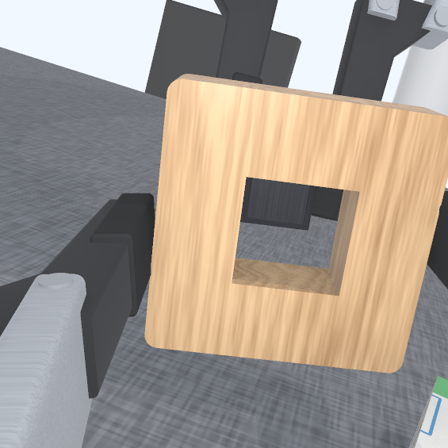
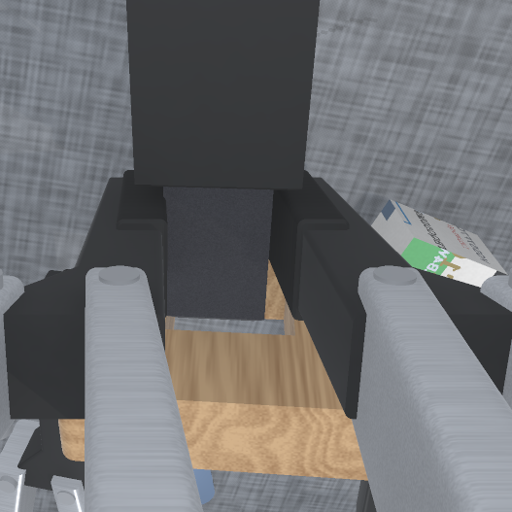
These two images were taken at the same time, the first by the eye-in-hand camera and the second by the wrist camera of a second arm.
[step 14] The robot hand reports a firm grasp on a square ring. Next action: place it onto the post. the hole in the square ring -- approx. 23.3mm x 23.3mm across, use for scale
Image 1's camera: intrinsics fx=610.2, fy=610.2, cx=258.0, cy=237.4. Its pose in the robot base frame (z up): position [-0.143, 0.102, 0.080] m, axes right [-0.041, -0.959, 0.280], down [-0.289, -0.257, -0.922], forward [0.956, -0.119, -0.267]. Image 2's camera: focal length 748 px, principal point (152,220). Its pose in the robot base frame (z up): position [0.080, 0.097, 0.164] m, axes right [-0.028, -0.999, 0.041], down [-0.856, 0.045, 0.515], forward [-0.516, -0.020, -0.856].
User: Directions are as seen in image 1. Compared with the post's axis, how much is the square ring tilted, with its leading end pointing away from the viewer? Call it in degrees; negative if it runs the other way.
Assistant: 0

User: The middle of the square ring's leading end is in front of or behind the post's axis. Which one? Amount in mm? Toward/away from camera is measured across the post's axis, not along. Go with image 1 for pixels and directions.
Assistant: behind, 5.1 mm

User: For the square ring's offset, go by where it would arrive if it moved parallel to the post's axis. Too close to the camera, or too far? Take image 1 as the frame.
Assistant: Too far.

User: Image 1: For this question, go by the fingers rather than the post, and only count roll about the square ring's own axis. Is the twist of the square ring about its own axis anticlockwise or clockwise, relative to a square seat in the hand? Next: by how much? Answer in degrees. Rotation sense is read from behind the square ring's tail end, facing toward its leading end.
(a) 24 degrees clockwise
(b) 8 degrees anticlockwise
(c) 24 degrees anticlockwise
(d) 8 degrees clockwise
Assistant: d
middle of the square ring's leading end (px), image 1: (288,216)
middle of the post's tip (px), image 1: (279,194)
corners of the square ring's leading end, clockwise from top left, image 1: (176,71), (436,109), (383,340), (153,314)
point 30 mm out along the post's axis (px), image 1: (289,233)
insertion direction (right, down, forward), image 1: [-0.03, -0.32, 0.95]
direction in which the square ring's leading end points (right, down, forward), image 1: [-0.03, -0.32, 0.95]
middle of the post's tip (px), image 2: (216,295)
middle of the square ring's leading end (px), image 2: (230,291)
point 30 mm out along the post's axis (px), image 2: (213,409)
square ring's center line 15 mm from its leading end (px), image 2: (228,350)
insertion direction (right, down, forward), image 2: [-0.03, -0.84, -0.54]
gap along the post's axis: 2.5 mm
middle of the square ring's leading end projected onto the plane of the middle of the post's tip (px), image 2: (230,281)
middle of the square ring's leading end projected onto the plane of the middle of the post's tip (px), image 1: (287,213)

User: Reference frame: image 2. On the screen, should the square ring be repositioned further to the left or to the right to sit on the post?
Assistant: It should be repositioned further to the left.

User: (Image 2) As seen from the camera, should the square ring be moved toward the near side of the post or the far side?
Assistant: near

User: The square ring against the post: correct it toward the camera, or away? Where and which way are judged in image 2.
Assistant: toward the camera
